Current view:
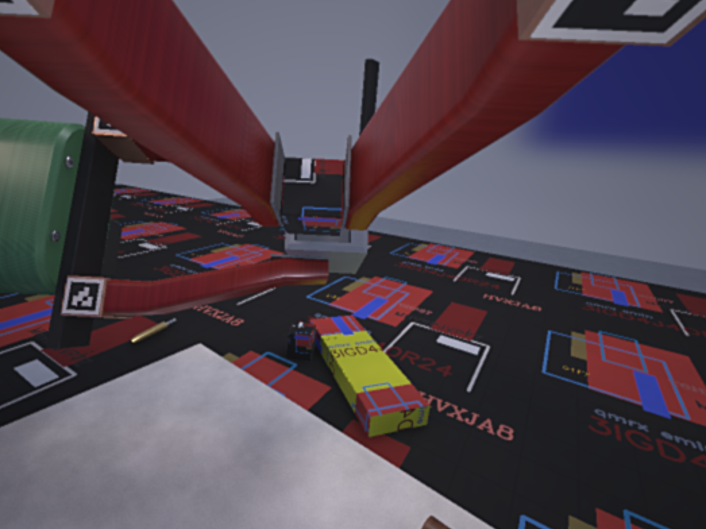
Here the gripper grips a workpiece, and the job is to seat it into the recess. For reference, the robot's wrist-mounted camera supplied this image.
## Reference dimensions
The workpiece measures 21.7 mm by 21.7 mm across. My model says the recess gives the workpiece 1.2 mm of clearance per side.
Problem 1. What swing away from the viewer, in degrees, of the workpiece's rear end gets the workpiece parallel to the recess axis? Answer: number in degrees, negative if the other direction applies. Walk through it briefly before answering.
If it were straight, the workpiece would be seen about 18° from end-on
It's seen about 18° from end-on
Its rear end leans 18 - 18 = 0°
So: 0
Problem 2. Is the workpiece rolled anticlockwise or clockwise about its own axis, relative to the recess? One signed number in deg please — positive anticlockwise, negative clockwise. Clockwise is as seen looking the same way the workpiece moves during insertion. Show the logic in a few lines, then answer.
Across its leading end, its midline runs from (290,209) to (339,211)
Matched to the recess, that would run from (290,209) to (339,211)
So it's rolled about 0°
So: 0
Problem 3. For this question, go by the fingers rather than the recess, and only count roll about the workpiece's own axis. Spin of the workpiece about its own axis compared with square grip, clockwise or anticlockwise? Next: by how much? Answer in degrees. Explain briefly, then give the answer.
Across its leading end, its midline runs from (290,209) to (339,211)
Square in the fingers, that would run from (290,209) to (339,211)
So it's rolled about 0°
So: 0°
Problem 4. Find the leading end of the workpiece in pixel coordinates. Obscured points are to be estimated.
(314,210)
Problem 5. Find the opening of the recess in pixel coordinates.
(323,214)
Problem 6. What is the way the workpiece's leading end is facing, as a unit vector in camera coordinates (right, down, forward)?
[0.00, 0.18, 0.98]
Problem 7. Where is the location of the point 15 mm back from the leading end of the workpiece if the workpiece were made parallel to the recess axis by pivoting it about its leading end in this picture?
(313,197)
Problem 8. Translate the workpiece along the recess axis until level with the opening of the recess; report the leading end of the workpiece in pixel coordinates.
(315,213)
